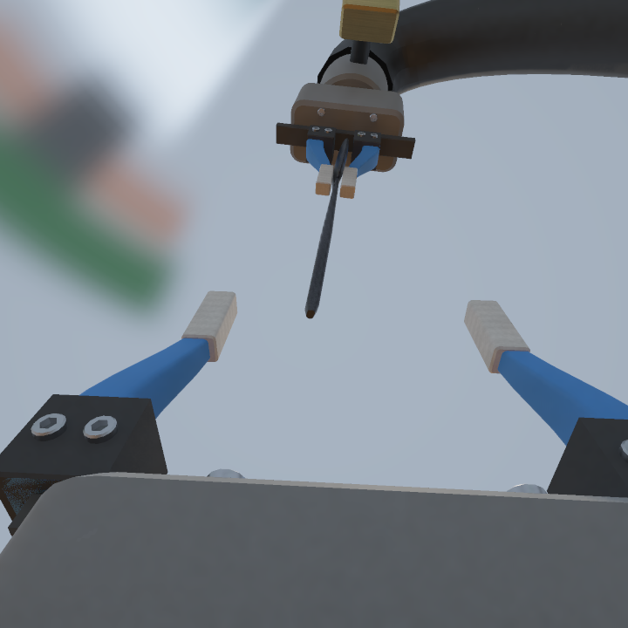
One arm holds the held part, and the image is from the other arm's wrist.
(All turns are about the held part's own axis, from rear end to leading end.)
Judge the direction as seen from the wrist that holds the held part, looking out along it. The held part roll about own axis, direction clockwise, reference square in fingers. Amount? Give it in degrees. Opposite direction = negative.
-10

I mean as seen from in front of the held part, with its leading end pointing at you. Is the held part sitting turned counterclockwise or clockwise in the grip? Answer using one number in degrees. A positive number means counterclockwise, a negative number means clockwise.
-10

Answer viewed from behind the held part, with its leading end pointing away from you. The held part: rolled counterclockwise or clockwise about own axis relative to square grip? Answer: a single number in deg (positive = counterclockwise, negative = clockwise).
10
